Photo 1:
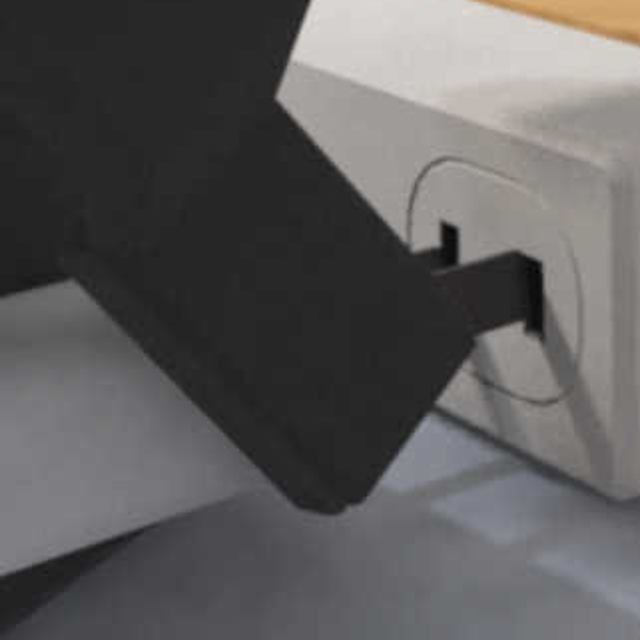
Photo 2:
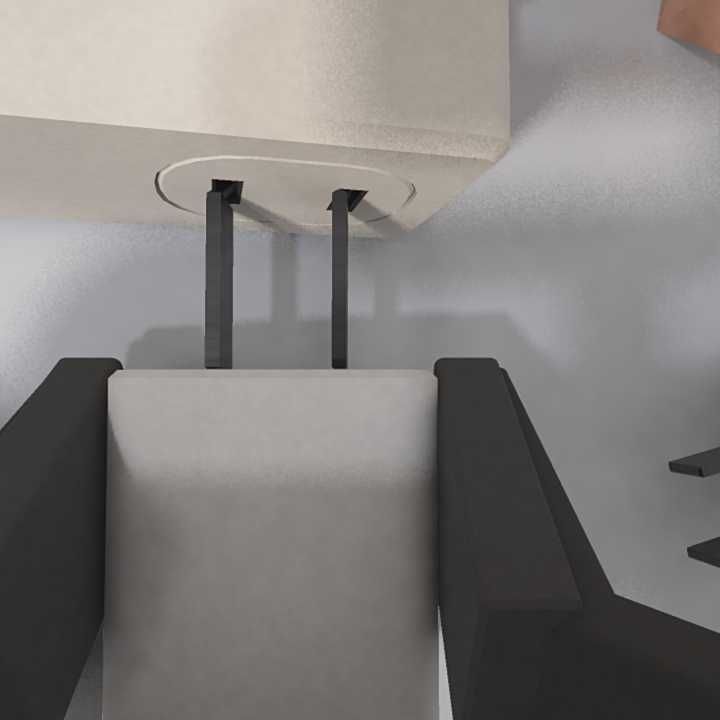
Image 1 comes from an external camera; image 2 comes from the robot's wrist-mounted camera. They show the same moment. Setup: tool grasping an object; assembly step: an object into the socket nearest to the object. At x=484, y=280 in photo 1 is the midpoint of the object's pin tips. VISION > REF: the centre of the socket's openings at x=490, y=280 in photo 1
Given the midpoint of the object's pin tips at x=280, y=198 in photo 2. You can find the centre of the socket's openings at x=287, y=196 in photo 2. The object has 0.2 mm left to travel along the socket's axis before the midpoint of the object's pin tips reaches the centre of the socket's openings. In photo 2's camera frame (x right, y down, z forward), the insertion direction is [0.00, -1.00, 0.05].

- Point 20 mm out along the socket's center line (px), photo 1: x=310, y=333
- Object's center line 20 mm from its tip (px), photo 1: x=304, y=334
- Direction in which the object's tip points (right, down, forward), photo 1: [0.78, -0.14, 0.61]
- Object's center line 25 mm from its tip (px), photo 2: x=279, y=434
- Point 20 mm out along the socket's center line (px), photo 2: x=287, y=385
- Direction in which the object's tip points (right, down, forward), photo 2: [0.00, -1.00, 0.04]
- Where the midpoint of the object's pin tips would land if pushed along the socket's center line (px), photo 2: x=280, y=196
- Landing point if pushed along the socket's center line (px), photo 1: x=486, y=279

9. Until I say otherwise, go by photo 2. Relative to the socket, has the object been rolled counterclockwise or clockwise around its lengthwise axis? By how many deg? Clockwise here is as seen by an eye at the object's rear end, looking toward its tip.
14° counterclockwise

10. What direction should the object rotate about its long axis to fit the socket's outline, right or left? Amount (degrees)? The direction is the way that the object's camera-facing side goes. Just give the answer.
14° right
